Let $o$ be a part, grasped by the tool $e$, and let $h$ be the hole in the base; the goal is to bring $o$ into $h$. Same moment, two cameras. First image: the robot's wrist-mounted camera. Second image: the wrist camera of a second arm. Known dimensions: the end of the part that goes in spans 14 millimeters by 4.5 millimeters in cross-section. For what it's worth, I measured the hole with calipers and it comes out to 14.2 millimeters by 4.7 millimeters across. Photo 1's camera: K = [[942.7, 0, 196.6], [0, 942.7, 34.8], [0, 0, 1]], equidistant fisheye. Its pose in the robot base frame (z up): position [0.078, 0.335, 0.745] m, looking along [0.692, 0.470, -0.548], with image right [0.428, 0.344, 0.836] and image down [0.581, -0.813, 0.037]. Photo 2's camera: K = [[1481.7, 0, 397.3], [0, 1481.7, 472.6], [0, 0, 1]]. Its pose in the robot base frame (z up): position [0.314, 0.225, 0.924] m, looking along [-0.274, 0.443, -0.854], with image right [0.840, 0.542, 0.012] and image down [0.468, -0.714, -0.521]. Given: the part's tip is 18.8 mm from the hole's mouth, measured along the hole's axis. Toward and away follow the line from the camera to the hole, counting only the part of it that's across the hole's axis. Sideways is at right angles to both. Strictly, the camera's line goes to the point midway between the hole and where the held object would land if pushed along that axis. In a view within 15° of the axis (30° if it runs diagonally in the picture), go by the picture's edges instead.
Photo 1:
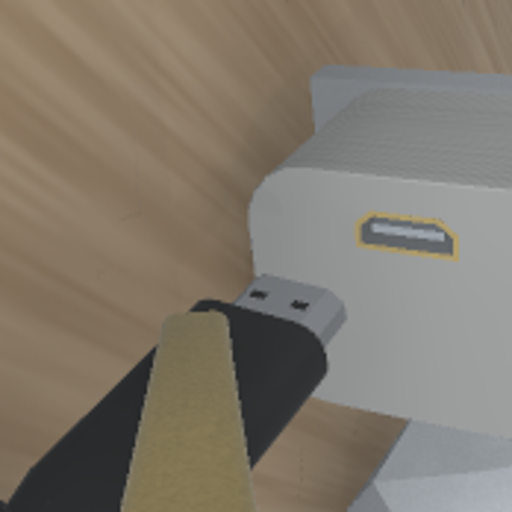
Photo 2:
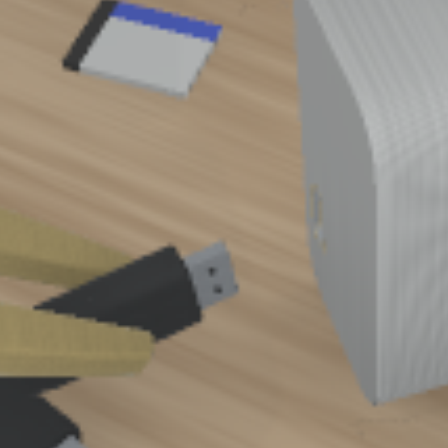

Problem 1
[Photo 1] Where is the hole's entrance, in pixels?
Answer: [405, 234]

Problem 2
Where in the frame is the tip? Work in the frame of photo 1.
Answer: [298, 293]

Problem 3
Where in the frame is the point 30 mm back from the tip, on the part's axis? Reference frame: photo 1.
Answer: [159, 450]

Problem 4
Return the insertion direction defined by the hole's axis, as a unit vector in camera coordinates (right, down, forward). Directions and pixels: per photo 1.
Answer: [0.53, -0.30, 0.79]

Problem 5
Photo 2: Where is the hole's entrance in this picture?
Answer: [317, 215]

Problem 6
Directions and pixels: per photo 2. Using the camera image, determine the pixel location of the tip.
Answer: [229, 263]

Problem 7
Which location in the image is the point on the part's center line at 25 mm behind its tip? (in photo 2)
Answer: [115, 316]

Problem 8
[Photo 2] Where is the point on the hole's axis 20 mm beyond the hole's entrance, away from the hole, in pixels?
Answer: [220, 241]

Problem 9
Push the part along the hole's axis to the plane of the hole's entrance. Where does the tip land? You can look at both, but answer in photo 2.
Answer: [318, 239]

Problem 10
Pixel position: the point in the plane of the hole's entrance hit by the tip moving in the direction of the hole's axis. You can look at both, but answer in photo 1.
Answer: [357, 227]

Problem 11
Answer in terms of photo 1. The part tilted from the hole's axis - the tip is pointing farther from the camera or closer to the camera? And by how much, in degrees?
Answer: Closer, 9 degrees

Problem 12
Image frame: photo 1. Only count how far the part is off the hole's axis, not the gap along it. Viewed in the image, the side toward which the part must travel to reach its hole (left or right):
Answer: Right

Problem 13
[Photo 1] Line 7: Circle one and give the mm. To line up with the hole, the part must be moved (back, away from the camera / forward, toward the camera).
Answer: Forward, toward the camera, 4.4 mm
